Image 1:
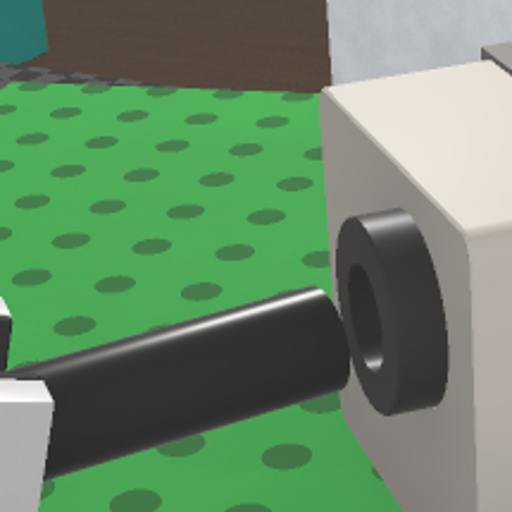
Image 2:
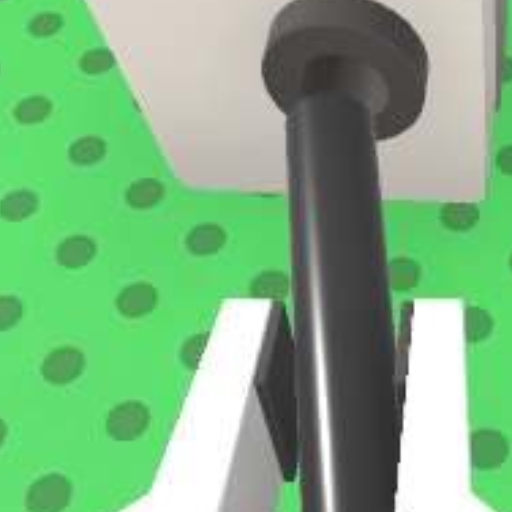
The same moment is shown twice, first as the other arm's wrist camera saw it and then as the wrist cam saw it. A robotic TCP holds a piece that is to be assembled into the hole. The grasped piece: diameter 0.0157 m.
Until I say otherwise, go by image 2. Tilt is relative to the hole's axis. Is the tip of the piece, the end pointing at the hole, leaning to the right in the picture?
No

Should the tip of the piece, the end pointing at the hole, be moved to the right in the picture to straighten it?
Yes

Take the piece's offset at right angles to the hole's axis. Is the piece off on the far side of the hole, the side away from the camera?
Yes

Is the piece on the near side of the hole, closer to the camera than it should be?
No

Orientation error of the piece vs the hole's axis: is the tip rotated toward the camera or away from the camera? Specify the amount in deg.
away, 4°

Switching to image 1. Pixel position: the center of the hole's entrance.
(365, 317)

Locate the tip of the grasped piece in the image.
(324, 338)

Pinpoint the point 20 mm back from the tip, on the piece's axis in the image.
(198, 375)

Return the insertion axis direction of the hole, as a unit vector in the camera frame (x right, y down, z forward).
[0.97, -0.19, 0.18]

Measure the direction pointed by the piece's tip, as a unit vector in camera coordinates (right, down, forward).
[0.90, -0.26, 0.36]

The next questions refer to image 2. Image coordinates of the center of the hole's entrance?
(343, 89)

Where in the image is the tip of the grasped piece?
(330, 126)

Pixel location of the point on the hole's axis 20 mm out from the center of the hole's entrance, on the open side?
(326, 179)

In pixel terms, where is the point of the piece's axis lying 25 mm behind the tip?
(338, 241)

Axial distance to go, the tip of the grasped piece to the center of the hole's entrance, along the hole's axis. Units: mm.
5.7 mm

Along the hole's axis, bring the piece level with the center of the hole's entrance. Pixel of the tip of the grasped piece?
(334, 101)

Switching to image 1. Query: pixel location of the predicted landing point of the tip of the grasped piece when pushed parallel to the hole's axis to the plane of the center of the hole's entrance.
(361, 331)

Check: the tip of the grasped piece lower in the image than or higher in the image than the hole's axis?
lower

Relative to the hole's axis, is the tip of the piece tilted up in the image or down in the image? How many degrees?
up, 5°

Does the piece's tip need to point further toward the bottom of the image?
Yes
